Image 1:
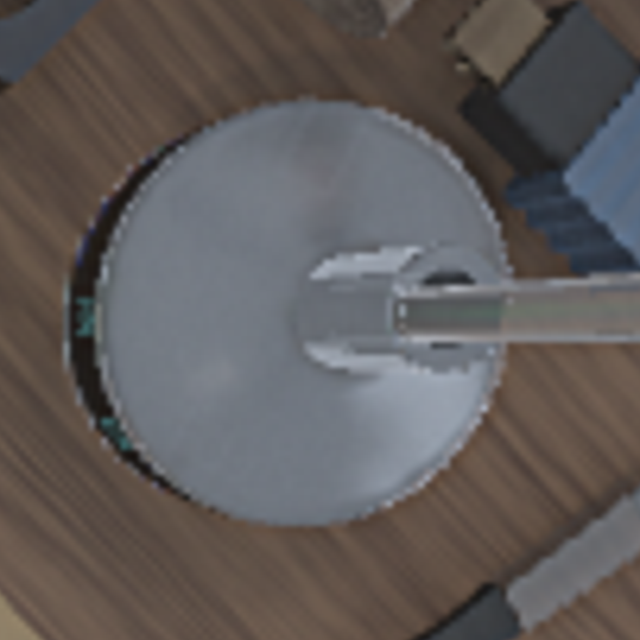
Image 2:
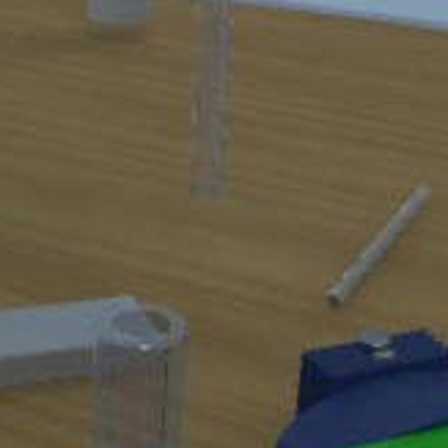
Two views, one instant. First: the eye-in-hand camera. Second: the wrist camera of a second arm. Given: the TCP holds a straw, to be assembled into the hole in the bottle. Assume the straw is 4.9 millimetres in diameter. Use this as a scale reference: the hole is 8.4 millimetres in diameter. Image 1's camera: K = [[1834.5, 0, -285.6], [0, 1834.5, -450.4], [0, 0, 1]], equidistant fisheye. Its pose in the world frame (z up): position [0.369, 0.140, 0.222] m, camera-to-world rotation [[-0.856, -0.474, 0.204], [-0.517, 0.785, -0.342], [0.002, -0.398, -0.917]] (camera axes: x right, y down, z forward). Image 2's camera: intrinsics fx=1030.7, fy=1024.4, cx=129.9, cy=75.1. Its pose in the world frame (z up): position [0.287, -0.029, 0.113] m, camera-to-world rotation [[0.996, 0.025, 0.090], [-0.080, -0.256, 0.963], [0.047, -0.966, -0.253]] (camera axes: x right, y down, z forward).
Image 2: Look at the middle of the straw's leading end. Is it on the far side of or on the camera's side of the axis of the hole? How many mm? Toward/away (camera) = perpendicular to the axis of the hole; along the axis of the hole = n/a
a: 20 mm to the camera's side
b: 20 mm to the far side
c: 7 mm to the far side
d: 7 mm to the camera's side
c
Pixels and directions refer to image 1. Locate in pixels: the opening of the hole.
(448, 308)
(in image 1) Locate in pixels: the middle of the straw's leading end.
(416, 314)
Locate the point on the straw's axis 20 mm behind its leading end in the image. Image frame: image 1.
(509, 312)
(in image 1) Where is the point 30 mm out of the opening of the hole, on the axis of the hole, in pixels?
(576, 301)
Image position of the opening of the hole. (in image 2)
(141, 322)
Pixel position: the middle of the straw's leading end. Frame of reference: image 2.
(206, 196)
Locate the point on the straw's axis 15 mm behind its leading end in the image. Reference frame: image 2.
(210, 98)
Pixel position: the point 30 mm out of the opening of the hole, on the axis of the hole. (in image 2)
(152, 126)
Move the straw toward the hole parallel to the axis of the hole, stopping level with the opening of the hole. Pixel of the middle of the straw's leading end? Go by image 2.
(198, 306)
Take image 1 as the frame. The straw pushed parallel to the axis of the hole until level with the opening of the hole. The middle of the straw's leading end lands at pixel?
(352, 316)
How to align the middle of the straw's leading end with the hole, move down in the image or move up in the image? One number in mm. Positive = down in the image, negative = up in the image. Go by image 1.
0
